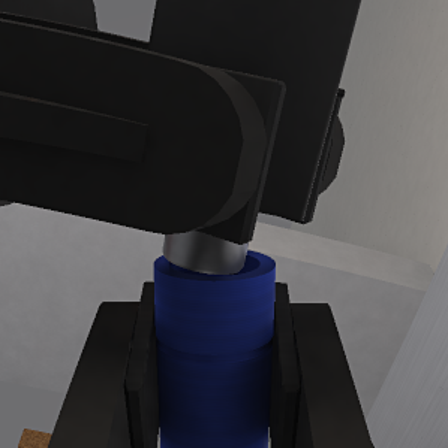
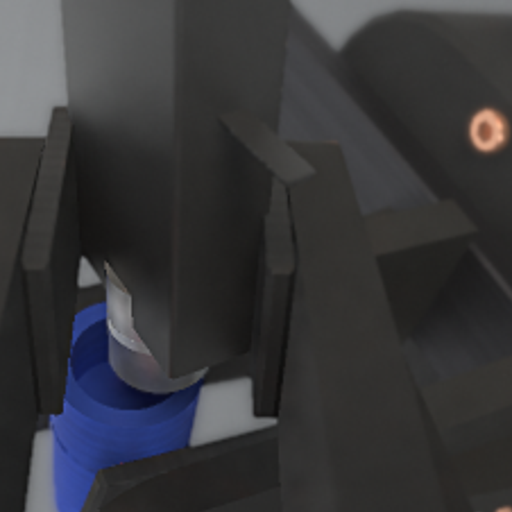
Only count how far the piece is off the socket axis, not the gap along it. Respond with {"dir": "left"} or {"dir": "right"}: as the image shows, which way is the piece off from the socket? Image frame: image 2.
{"dir": "right"}
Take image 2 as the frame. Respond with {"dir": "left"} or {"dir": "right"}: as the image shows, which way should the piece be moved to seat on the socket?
{"dir": "left"}
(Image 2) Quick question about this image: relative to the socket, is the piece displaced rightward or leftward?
It's displaced rightward.
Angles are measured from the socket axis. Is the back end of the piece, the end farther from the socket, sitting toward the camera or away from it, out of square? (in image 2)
Away from it
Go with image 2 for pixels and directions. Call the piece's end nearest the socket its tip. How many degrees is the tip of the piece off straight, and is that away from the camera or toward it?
9.9°, toward the camera
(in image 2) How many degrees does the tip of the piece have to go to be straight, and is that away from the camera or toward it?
9.9°, away from the camera
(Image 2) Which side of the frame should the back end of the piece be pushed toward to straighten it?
Right
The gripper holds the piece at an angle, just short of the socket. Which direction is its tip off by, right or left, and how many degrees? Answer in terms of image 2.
Right, 5.0 degrees
